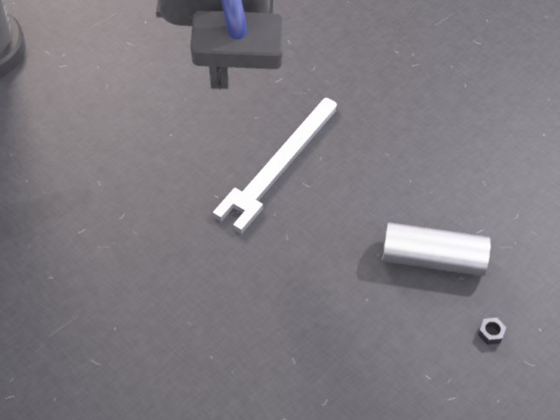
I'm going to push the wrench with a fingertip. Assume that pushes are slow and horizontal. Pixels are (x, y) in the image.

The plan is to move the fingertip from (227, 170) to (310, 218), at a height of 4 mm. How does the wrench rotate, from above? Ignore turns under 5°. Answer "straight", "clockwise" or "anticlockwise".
anticlockwise
